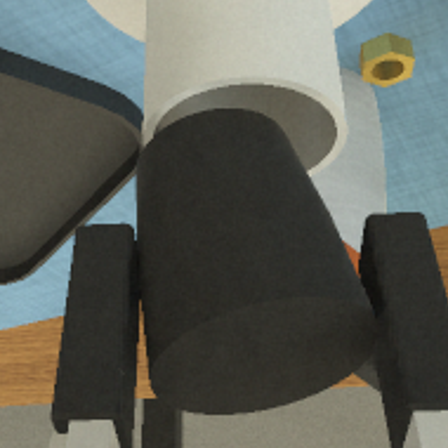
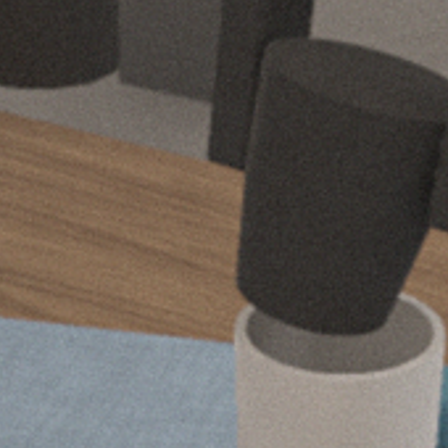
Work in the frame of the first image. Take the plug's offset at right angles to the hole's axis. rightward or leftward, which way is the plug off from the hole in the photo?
leftward
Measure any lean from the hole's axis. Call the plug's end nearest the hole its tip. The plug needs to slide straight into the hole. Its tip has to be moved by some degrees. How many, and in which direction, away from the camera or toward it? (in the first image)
8 degrees, toward the camera.
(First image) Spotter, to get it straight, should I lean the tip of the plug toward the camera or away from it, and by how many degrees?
Toward the camera, 8°
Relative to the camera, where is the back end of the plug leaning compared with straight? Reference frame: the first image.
Toward the camera
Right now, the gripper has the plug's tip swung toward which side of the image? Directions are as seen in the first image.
Left
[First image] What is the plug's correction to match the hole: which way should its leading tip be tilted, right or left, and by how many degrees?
Right, 10 degrees
